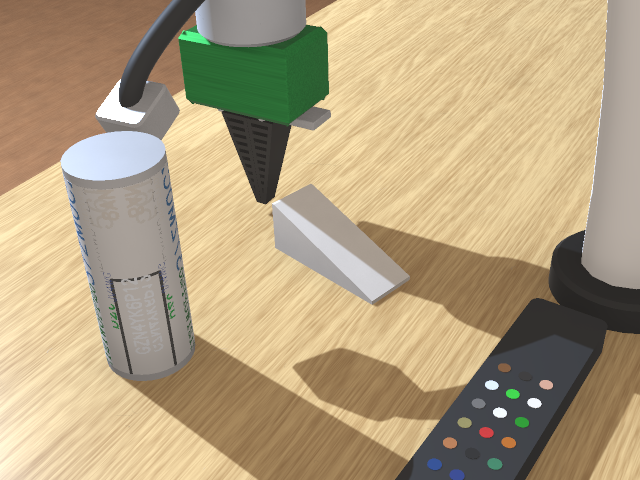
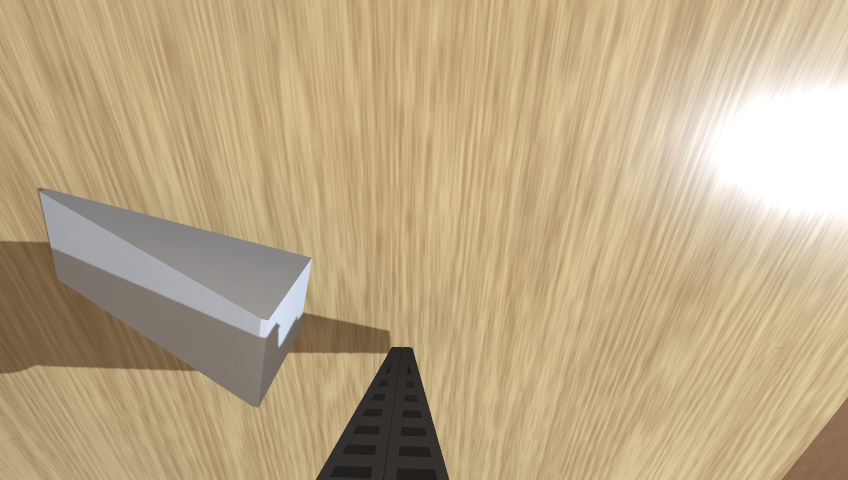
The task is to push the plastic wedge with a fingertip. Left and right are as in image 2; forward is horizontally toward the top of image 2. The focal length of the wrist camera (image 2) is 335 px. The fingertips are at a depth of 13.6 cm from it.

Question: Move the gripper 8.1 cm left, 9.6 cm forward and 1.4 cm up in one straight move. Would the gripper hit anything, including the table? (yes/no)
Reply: yes

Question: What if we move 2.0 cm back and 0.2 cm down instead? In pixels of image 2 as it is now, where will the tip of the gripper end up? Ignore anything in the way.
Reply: (403, 390)
